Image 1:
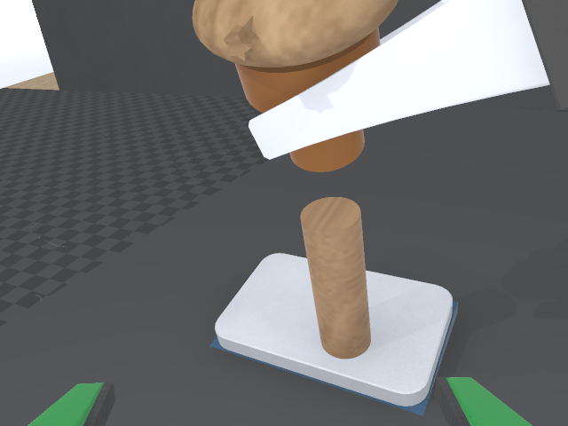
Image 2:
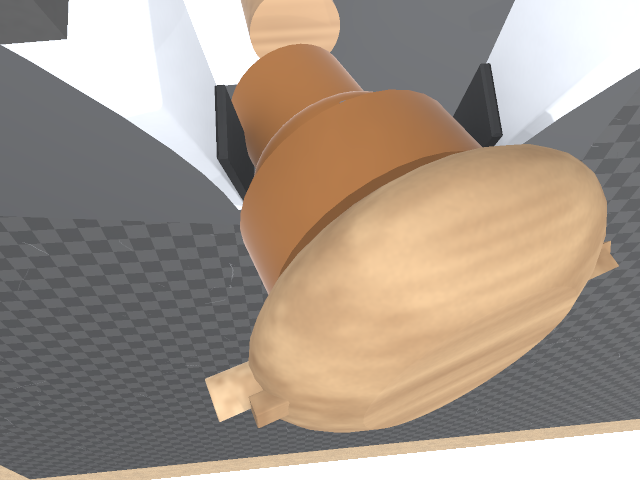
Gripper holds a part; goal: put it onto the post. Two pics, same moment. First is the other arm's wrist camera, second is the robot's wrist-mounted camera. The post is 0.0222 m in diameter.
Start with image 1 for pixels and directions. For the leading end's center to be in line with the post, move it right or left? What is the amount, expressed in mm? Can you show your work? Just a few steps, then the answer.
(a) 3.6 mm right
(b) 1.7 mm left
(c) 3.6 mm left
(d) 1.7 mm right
Leading end at [326, 146], post at [330, 213]
Gap along the axis ≈ 24.3 mm
Pushed straight on, it lands at [333, 203]
Its miss has a component of 4.5 px right
Scale that way ≈ 2.7 px/mm
Offset = 4.5 / 2.7 = 1.7 mm
So: b
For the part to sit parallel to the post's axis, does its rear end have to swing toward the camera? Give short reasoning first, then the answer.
If it were straight, the part would be seen about 62° from end-on
It's seen about 51° from end-on
Its rear end leans 62 - 51 = 11° toward the camera, so its leading end points away from the camera
So: no
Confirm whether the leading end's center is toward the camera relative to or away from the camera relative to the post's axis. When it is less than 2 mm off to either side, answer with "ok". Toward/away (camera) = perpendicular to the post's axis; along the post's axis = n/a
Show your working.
Image 1: leading end at [326, 146], post at [330, 213]
Image 2: leading end at [289, 101], post at [295, 31]
Let g be the gap along the axis, d the offset away from image 1's camera, and s the offset to the right in image 1
s ≈ 1.6 mm
In image 1 it looks 23.4 mm out along the axis: 0.82 g + 0.58 d = 23.4
In image 2 it looks -6.3 mm across the axis (right is positive): -0.99 d - 0.12 s = -6.3
Solving: g = 24.2 mm, d = 6.2 mm
So: away
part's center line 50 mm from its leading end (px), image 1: [297, 10]
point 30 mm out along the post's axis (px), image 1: [321, 140]
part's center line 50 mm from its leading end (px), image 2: [414, 282]
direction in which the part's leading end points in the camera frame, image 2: [-0.43, -0.72, 0.54]
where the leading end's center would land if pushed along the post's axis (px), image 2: [270, 38]
